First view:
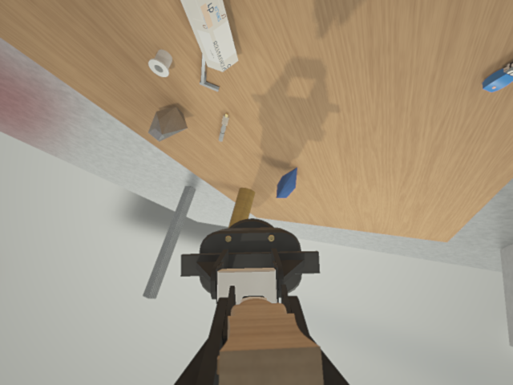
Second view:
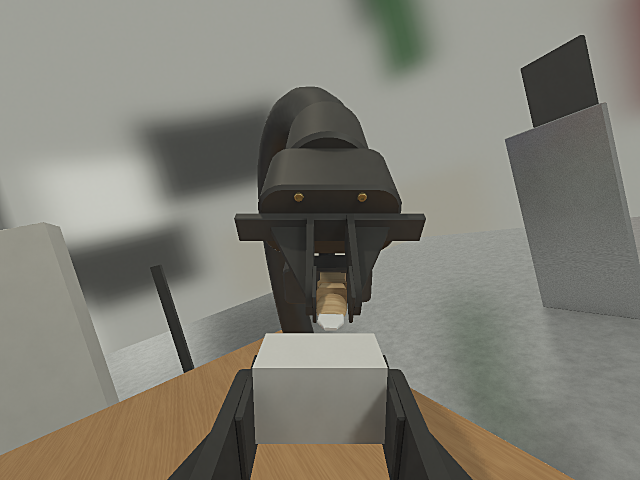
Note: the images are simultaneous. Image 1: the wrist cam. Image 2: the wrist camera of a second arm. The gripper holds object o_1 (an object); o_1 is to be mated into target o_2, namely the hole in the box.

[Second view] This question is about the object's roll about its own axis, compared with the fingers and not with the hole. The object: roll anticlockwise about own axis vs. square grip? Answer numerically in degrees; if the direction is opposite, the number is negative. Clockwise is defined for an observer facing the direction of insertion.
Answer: 0

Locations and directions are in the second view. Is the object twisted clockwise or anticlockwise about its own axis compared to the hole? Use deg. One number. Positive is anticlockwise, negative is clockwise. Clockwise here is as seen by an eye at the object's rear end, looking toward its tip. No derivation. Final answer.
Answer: 0

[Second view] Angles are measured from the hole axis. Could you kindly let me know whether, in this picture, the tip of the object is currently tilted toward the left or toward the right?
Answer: The tip is tilted toward the left.

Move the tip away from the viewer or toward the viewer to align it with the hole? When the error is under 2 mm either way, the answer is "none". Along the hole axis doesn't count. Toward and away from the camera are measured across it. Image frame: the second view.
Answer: Toward

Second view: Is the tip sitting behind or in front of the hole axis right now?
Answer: Behind

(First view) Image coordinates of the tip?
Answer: (253, 298)

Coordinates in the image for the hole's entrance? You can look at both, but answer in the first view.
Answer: (253, 299)

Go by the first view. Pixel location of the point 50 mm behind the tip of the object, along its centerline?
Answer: (265, 354)

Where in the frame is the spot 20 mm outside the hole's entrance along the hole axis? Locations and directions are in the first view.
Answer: (252, 310)

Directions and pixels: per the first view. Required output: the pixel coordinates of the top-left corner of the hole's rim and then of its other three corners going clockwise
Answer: (242, 296), (263, 296), (264, 302), (242, 302)

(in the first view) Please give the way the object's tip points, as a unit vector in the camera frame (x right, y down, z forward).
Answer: [-0.06, 0.25, 0.97]

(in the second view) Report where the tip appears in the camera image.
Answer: (330, 329)

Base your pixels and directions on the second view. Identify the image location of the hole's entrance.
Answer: (331, 350)

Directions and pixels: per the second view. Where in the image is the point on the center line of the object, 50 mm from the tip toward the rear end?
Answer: (332, 285)

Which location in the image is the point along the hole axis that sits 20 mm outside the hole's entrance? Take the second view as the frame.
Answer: (329, 319)

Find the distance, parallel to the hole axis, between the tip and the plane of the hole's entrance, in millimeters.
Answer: 23 mm

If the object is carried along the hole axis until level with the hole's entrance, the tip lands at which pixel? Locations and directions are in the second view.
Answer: (333, 367)

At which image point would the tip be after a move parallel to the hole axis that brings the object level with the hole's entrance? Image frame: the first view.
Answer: (254, 288)
